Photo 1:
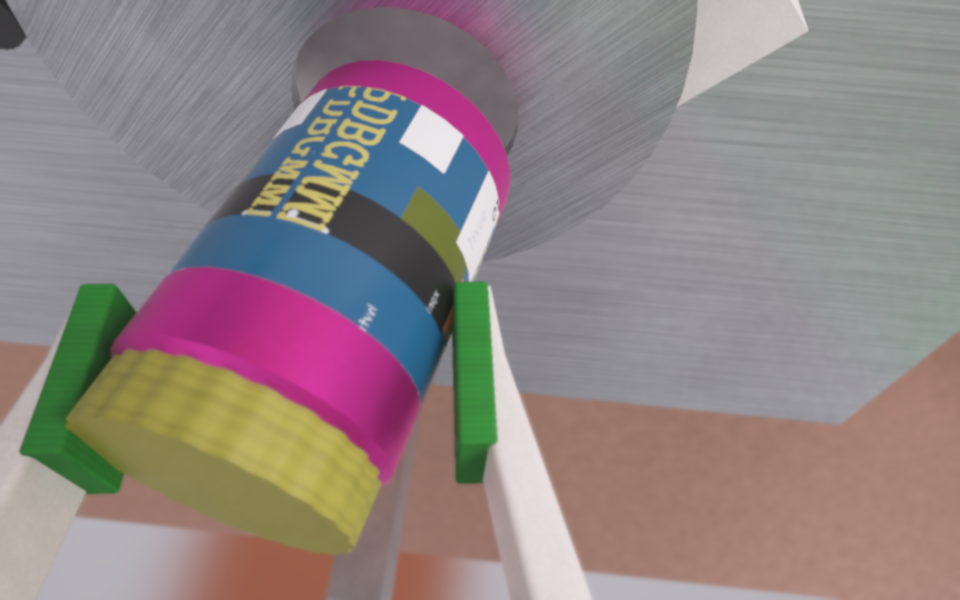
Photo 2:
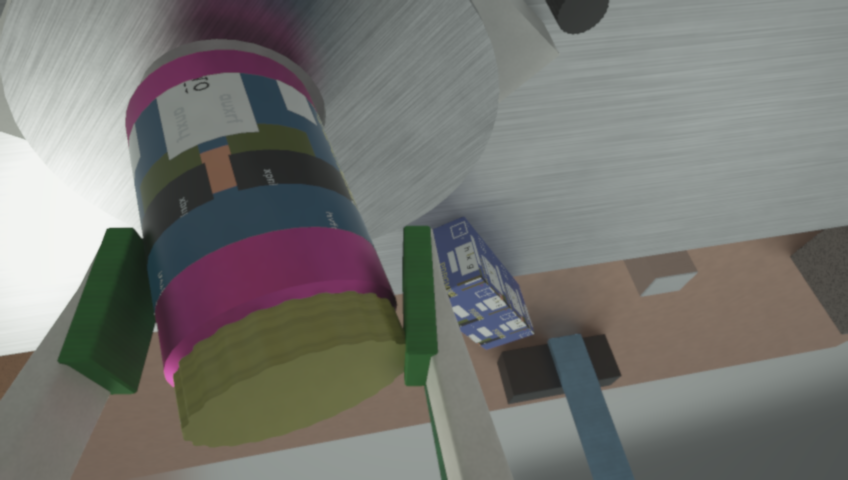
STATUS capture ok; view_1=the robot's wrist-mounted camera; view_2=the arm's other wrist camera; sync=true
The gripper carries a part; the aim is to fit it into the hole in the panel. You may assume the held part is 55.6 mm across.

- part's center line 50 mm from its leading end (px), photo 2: (263, 248)
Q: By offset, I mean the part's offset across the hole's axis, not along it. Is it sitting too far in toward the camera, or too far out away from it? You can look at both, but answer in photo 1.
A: Too far out away from it
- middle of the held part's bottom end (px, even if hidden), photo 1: (409, 154)
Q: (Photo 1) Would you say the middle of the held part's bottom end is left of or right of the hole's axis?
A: right
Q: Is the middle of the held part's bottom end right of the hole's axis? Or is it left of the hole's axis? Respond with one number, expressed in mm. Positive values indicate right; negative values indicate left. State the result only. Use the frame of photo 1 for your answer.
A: 3
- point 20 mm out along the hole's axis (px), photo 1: (391, 169)
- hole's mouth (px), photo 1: (405, 115)
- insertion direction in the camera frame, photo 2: [-0.18, -0.83, 0.52]
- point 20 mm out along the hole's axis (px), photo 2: (236, 160)
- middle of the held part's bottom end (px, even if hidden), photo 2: (225, 121)
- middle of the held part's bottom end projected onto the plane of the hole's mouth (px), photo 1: (414, 132)
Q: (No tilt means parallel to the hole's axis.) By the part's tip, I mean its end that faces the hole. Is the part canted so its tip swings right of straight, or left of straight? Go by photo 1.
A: Right
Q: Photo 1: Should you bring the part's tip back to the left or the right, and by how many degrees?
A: The left, 12°
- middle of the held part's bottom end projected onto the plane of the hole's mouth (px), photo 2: (226, 103)
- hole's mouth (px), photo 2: (237, 115)
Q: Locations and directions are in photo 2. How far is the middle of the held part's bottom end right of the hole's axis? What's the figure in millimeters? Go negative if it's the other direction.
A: -4
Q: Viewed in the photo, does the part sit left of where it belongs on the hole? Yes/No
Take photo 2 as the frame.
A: Yes
